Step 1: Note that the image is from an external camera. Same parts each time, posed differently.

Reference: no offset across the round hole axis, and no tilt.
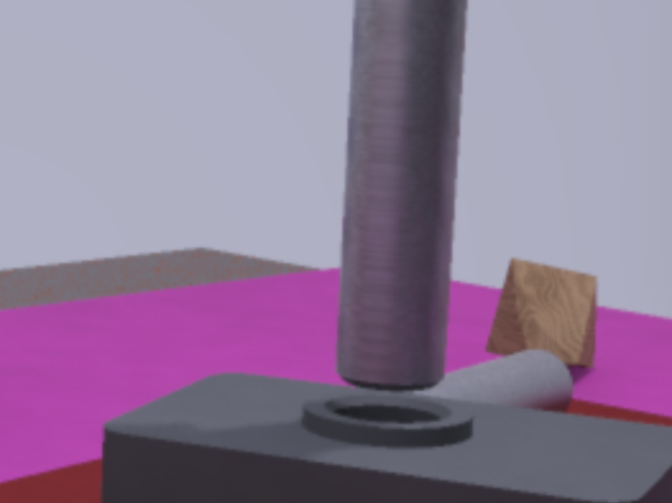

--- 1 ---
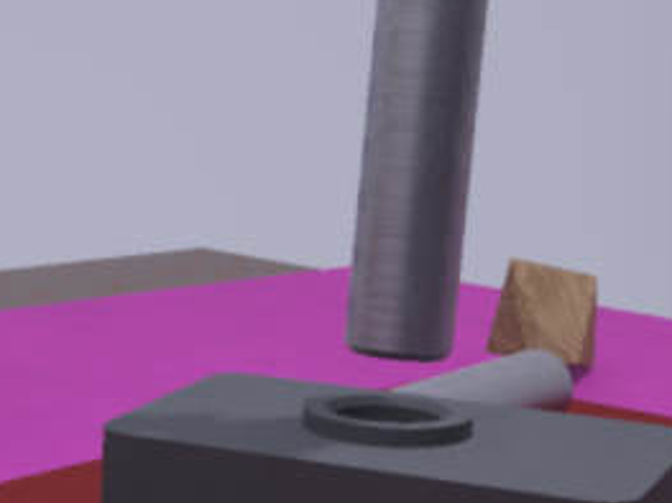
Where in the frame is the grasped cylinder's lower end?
[397, 355]
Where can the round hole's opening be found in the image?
[387, 408]
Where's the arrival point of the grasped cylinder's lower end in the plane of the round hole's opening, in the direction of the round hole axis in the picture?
[394, 404]
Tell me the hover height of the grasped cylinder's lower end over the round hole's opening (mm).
11.9 mm

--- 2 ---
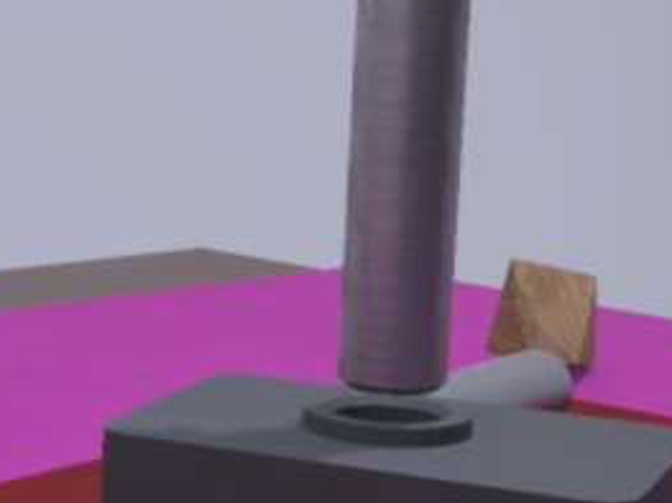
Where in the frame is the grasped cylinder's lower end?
[391, 385]
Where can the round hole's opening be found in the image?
[387, 408]
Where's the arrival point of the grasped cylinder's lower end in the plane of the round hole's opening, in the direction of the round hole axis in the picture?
[390, 412]
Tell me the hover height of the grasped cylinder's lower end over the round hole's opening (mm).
6.3 mm

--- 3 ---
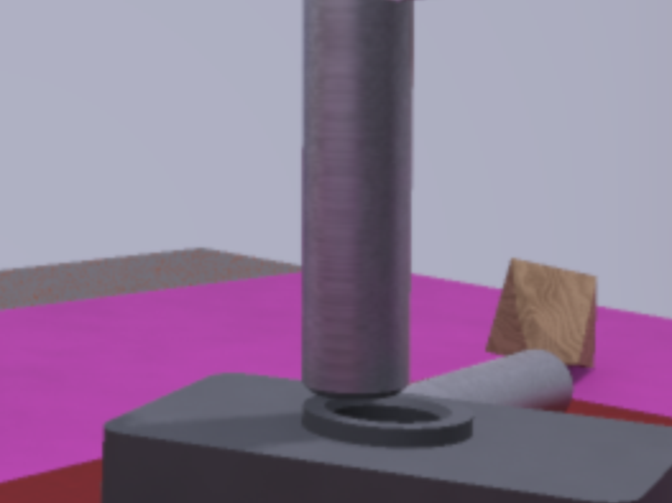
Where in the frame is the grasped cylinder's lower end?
[355, 390]
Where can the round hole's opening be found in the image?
[387, 408]
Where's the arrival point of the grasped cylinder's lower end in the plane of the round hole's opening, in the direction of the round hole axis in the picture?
[354, 403]
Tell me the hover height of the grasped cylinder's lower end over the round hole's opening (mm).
3.1 mm

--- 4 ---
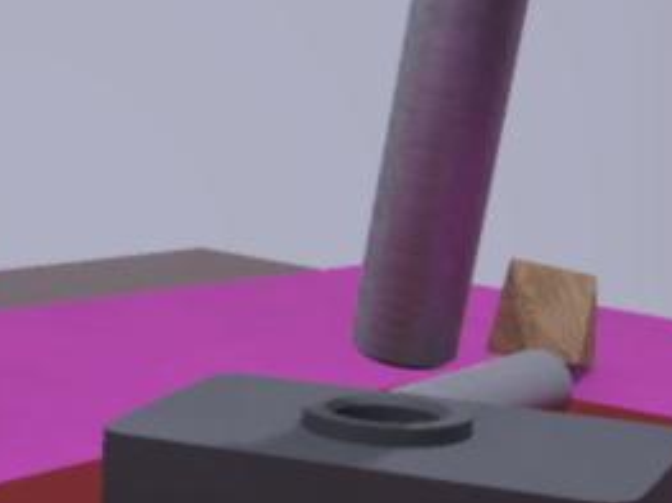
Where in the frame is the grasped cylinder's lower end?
[401, 352]
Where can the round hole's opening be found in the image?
[387, 408]
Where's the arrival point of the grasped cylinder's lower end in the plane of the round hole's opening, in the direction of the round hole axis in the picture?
[398, 405]
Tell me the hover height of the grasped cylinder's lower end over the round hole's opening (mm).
12.7 mm
